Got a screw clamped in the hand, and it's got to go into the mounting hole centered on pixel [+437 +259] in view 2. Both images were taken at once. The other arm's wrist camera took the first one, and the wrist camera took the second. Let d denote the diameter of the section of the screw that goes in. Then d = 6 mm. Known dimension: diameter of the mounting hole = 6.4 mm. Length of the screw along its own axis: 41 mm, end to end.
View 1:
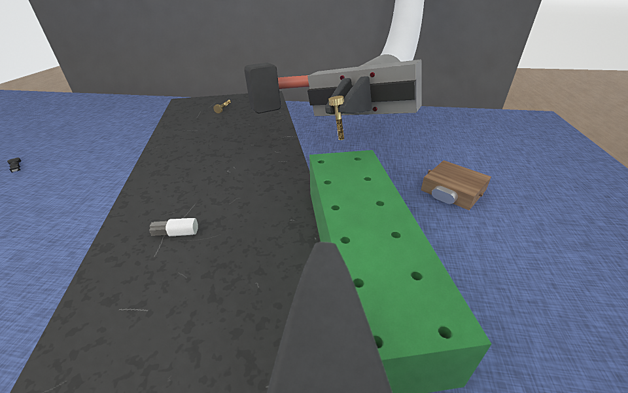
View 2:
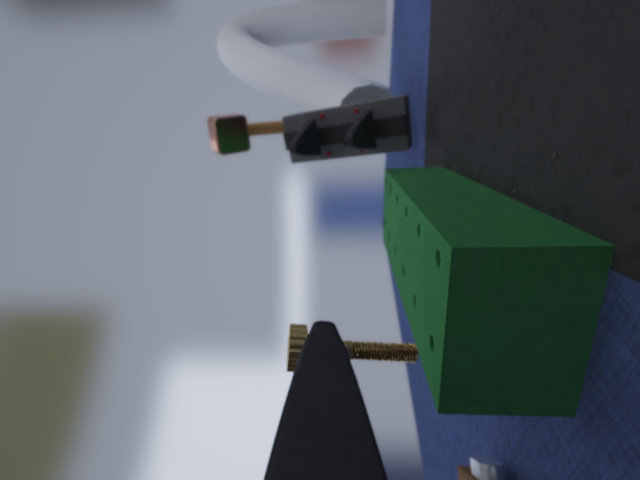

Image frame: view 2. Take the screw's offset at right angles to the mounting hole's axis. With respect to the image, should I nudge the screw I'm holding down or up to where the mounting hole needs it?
up
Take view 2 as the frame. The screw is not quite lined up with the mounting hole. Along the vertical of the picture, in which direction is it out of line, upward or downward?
Downward
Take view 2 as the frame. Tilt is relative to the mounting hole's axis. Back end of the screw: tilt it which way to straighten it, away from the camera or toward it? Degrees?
Away from the camera, 11°
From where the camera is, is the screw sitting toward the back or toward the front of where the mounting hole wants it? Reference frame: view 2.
front
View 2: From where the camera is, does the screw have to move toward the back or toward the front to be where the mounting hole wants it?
back
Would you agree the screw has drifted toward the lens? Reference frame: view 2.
Yes
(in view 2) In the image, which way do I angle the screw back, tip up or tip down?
Tip up
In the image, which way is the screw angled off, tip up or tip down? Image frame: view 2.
Tip down
